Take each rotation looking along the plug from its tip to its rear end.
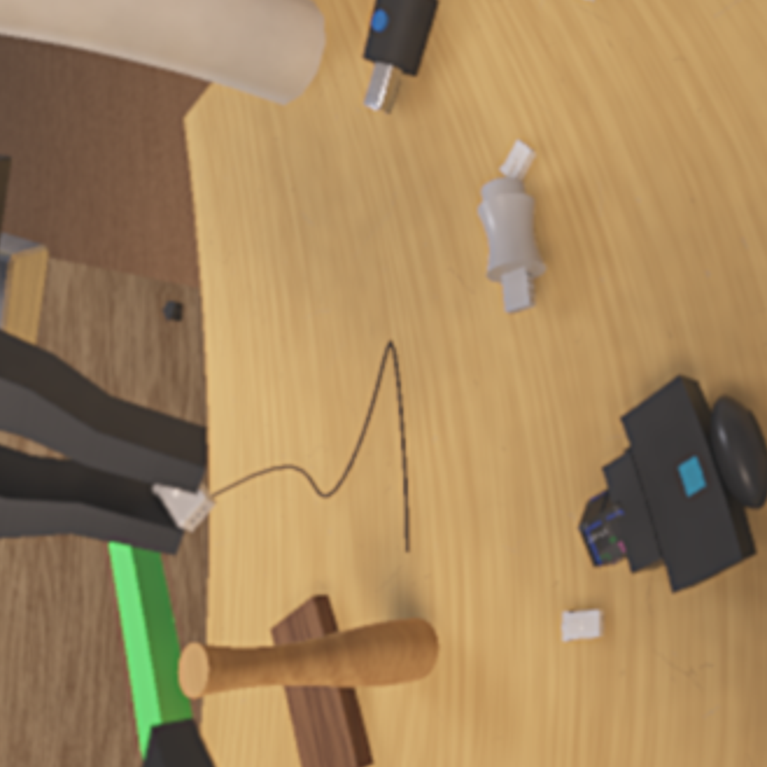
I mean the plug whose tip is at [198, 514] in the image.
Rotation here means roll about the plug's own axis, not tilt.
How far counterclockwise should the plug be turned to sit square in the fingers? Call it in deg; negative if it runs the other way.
26

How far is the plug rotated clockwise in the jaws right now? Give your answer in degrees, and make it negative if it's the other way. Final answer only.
26
